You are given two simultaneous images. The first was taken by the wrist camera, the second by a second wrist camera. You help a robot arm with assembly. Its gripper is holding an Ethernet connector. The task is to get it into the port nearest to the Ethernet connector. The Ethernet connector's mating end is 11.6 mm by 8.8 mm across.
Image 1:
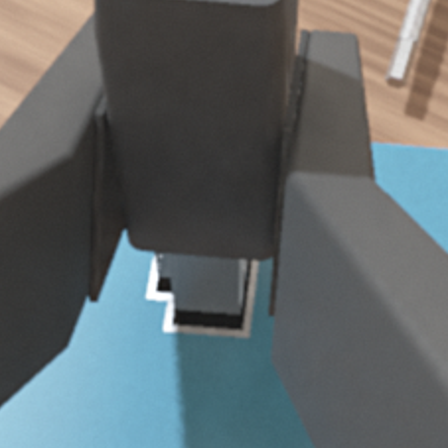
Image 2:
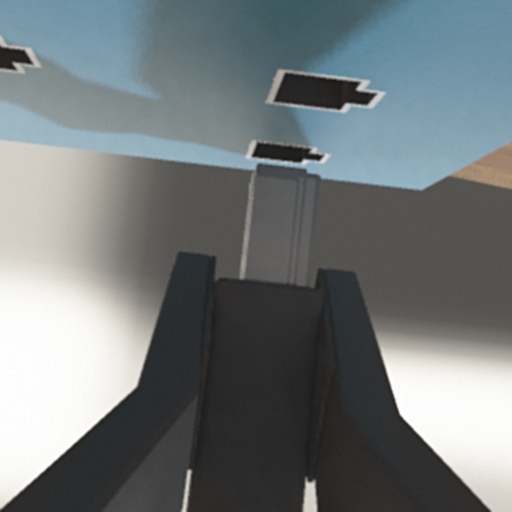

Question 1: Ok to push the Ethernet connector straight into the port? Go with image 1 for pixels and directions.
Yes. It's lined up and straight, so guide it straight in.
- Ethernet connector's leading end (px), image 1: (215, 259)
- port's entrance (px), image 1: (215, 271)
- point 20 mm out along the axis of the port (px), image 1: (210, 180)
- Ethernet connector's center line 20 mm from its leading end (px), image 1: (210, 163)
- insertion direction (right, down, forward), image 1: [-0.10, 0.60, 0.79]
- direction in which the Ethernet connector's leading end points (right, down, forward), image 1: [-0.11, 0.61, 0.79]
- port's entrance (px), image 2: (280, 152)
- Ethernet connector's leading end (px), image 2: (278, 172)
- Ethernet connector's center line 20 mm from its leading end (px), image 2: (262, 323)
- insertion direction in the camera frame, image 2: [0.11, -0.97, 0.23]
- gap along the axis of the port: 2.6 mm
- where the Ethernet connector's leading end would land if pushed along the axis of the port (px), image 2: (280, 153)
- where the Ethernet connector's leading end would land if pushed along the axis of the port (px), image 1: (215, 269)
